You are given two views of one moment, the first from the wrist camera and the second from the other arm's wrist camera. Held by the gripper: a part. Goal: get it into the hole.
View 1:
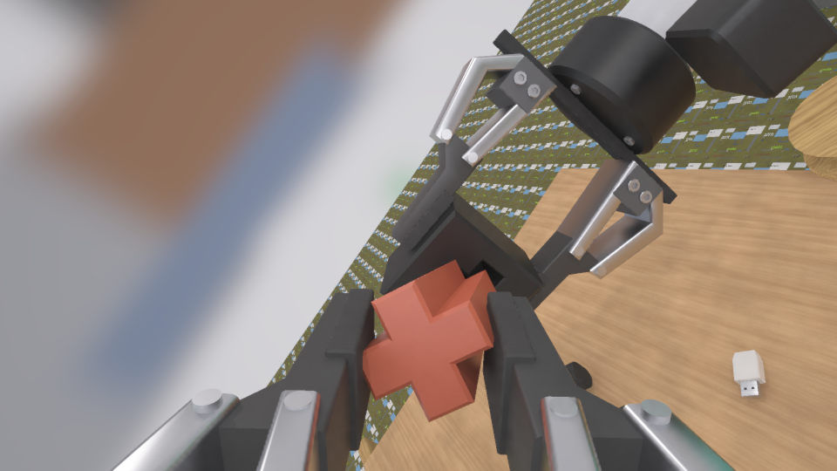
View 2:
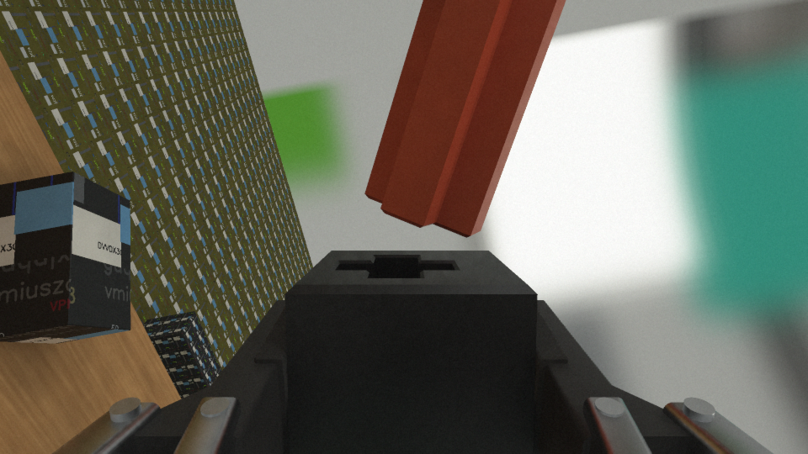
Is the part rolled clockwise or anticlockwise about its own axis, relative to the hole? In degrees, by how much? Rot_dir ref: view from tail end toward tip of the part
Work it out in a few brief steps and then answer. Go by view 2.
Across its tip, its midline runs from [376, 197] to [471, 235]
Matched to the hole, that would run from [370, 199] to [472, 231]
So it's rolled about 21° clockwise
So: 21° clockwise

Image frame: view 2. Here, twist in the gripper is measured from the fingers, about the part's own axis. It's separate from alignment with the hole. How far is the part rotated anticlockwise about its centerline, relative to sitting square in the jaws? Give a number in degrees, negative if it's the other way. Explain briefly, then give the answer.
Across its tip, its midline runs from [376, 197] to [471, 235]
Square in the fingers, that would run from [390, 198] to [458, 236]
So it's rolled about 28° anticlockwise
So: 28

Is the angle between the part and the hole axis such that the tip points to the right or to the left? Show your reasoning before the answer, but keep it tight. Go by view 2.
Tip at [421, 215]
30 mm back along its center line: [460, 100]
If it were straight, that would be at [422, 96]
The difference has a component of 37.3 px to the right
At about 4.06 px/mm, that's 37.3 / 4.06 = 9.2 mm
Its tail end leans asin(9.2 / 30) = 18° that way, so its tip points to the left
So: left

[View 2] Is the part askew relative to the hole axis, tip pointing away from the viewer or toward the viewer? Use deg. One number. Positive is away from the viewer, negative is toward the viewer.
8

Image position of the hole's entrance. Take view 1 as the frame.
[469, 294]

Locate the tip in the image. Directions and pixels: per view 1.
[459, 297]

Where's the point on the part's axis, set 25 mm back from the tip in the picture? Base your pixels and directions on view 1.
[453, 306]

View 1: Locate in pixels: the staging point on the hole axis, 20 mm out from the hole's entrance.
[473, 315]

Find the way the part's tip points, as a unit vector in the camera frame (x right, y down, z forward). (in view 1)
[0.17, 0.00, 0.99]

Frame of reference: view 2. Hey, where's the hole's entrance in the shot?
[395, 264]

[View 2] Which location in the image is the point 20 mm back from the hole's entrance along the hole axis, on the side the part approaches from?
[395, 187]

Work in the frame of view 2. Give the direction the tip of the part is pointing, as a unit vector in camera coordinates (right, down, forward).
[-0.31, 0.93, 0.22]

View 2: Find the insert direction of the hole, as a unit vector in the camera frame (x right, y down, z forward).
[0.00, 0.99, 0.10]

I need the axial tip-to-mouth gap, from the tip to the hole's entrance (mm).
12.8

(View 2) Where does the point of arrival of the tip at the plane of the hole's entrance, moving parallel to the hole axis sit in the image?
[421, 264]

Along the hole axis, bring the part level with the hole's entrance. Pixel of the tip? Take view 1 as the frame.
[457, 285]
